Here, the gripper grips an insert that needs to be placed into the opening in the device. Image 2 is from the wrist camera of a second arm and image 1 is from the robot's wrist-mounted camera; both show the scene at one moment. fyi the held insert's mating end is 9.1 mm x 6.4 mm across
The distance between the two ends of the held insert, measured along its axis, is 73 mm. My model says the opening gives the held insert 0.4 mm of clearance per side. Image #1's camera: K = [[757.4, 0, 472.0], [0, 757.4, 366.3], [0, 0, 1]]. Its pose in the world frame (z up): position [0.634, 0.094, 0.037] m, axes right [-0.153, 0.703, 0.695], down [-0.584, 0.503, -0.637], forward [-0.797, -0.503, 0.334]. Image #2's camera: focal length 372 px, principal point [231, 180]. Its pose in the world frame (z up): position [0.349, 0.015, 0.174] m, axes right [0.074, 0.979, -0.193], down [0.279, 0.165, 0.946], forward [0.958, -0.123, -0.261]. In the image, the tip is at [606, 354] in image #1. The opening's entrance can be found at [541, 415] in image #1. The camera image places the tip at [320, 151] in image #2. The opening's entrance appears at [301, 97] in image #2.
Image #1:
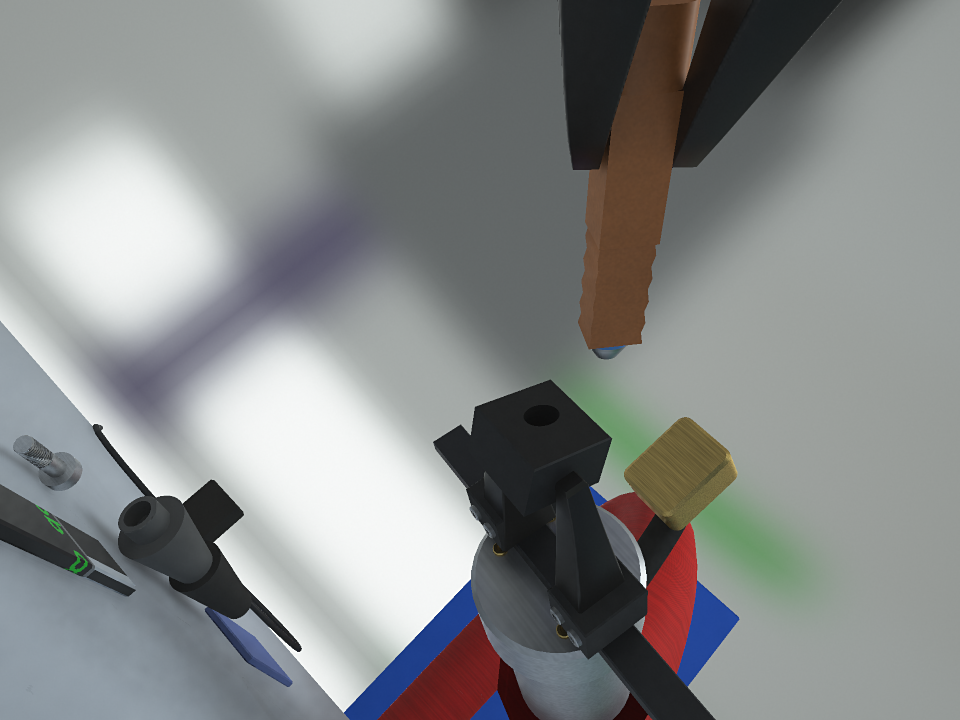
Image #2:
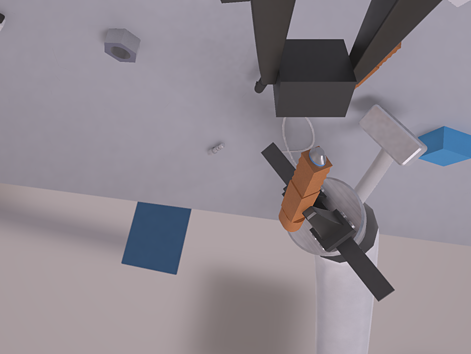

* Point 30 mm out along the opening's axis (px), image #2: [291, 150]
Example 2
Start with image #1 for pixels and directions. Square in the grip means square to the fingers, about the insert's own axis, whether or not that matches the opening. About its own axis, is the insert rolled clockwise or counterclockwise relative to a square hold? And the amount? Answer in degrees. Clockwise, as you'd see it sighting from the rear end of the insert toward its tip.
Counterclockwise, 7°
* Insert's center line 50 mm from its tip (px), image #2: [297, 203]
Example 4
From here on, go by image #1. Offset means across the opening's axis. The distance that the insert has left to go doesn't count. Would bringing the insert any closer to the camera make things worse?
Yes
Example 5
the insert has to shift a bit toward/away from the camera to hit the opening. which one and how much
away, 4.6 mm
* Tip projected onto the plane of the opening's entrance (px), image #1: [583, 438]
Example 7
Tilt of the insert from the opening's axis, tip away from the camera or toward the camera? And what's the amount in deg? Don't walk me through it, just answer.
Away, 4°
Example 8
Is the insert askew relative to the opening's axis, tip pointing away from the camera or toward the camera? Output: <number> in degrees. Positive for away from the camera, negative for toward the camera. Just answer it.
4
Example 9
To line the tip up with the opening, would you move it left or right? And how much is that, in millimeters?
Left, 11.1 mm
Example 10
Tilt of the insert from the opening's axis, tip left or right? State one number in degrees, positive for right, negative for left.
7
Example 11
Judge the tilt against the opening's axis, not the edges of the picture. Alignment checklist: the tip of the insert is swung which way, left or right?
right
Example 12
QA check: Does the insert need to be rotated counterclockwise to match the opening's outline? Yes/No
Yes
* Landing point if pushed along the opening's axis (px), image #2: [333, 104]
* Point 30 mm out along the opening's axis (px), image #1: [563, 316]
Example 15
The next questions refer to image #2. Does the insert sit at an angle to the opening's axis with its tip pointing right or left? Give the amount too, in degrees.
Right, 4°
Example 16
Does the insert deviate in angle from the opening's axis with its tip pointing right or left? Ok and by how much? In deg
Right, 4°
